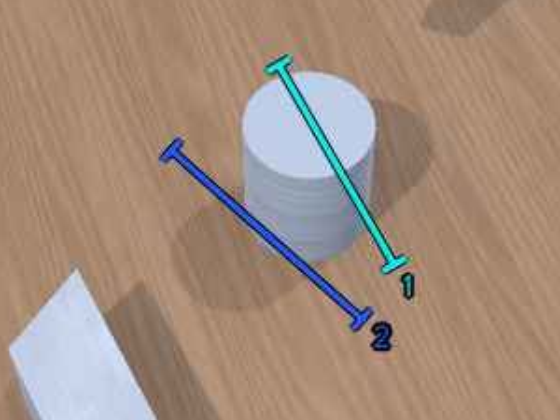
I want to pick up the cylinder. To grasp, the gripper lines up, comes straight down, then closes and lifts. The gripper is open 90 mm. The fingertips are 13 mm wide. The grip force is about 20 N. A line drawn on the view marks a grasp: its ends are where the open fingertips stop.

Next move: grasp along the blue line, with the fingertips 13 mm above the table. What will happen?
A finger catches its edge, and pushes it aside.
